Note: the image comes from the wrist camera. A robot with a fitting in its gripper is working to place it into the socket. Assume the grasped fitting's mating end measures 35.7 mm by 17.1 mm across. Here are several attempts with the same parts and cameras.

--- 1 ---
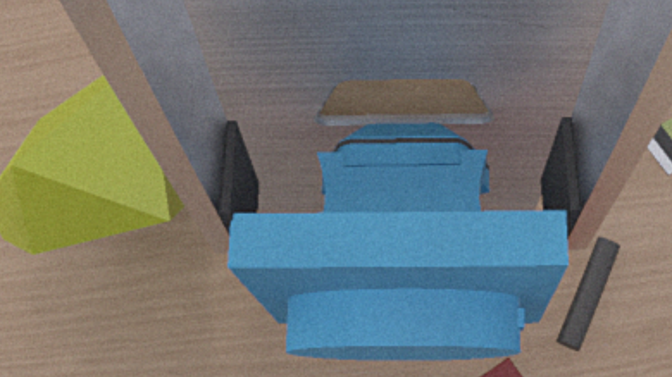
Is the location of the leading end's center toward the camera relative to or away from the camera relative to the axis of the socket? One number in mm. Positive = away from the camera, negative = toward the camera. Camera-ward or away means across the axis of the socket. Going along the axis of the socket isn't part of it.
8
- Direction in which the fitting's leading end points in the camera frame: [0.02, -0.94, 0.33]
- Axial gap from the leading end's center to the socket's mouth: 3 mm

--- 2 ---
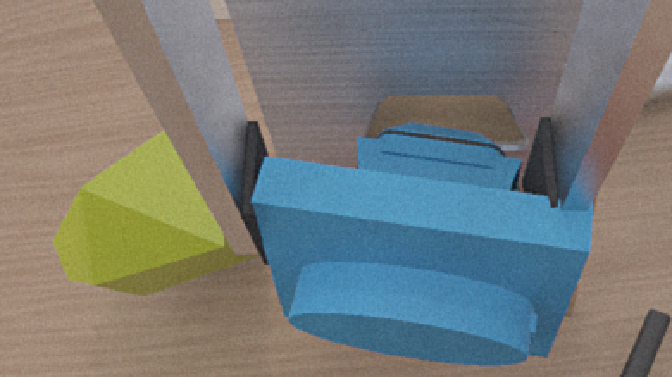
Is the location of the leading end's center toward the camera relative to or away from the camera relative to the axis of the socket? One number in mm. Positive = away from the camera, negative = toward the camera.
0
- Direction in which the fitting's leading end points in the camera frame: [0.18, -0.84, 0.51]
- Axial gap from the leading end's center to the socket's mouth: 5 mm

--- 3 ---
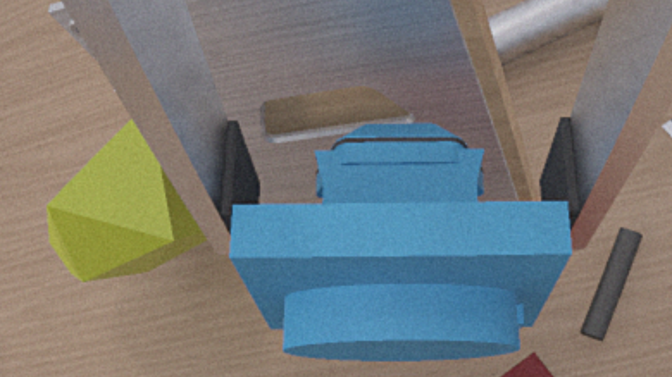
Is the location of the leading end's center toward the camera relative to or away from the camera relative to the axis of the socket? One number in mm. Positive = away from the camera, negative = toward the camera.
-11
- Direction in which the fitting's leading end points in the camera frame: [0.00, -0.92, 0.39]
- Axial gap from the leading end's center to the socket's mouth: 11 mm

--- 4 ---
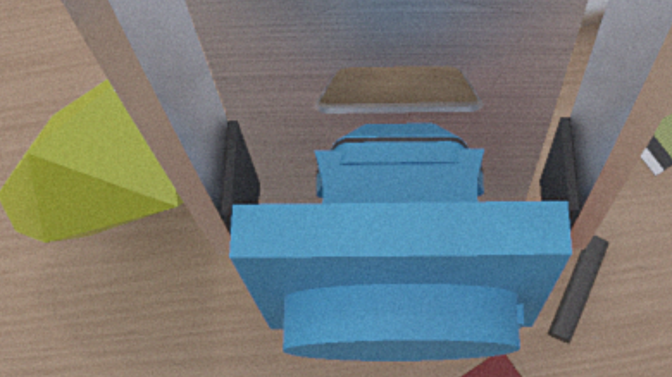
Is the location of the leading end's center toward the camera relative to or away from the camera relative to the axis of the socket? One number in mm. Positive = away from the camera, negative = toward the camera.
0
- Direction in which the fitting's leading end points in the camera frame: [0.00, -0.92, 0.39]
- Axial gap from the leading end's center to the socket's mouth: 11 mm

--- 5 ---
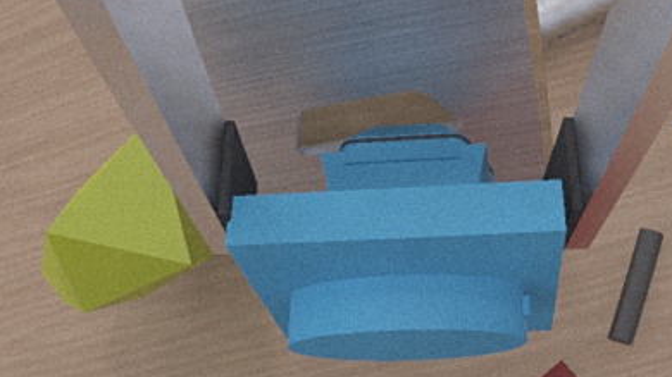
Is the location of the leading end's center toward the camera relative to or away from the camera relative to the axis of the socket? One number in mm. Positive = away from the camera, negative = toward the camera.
3
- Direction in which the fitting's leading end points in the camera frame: [0.02, -0.88, 0.48]
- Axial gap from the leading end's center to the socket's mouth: 3 mm

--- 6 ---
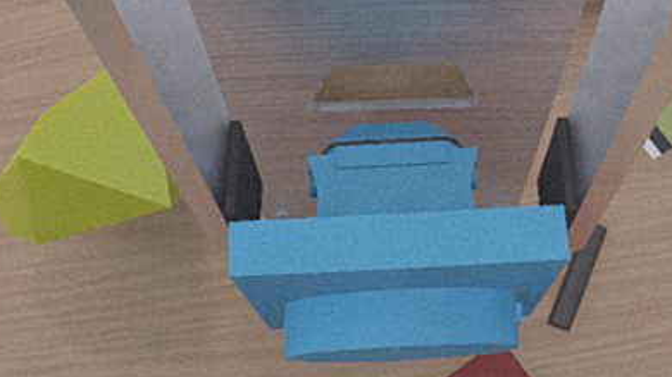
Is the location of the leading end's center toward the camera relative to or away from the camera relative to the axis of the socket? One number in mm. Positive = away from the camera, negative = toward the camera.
2
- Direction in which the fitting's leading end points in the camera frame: [-0.05, -0.94, 0.32]
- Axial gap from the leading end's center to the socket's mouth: 10 mm

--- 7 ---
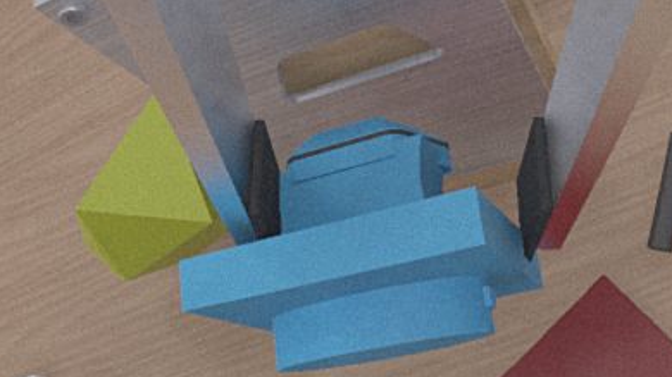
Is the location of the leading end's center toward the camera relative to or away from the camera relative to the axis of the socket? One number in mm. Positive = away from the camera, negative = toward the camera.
3
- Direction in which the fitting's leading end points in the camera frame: [-0.13, -0.95, 0.30]
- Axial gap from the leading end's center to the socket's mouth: 16 mm

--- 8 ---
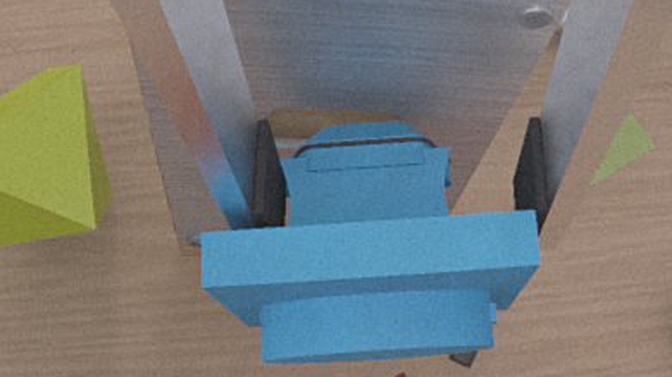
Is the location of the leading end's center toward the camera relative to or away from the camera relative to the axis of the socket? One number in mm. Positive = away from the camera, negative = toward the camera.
-5
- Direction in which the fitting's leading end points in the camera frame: [-0.06, -0.96, 0.28]
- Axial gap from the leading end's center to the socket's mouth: 3 mm
